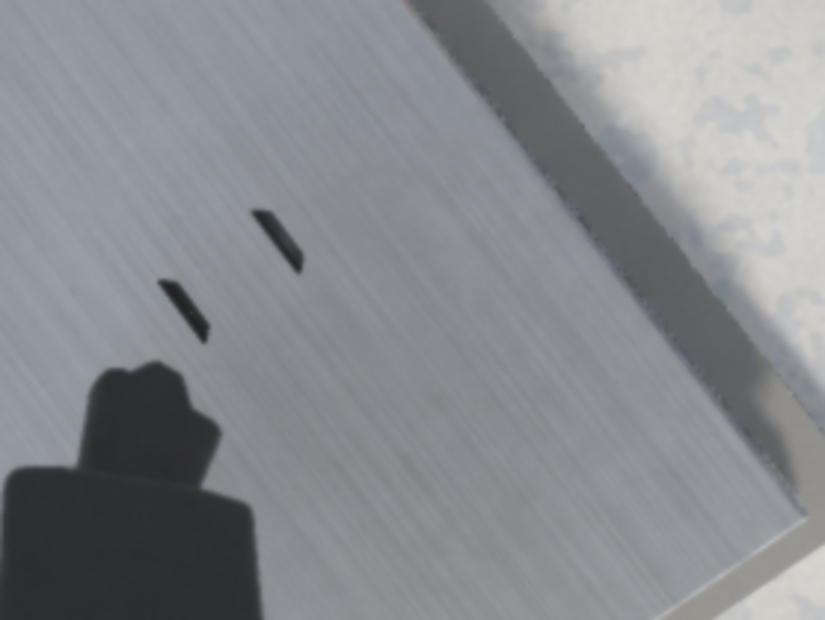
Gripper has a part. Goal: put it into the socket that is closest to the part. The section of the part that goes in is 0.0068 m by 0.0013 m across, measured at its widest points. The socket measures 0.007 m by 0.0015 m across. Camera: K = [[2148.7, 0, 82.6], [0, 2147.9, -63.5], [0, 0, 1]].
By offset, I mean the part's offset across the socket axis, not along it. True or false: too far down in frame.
False
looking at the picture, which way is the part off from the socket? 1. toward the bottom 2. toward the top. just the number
2
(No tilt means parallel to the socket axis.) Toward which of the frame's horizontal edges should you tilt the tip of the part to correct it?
Toward the bottom edge
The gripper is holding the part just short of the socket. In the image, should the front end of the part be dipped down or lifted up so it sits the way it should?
down
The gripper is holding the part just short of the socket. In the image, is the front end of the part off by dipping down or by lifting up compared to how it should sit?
up
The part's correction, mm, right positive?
-3.6 mm
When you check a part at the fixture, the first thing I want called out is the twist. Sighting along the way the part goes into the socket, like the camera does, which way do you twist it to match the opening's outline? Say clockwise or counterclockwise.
clockwise
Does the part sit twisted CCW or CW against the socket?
It sits twisted 19° CCW.
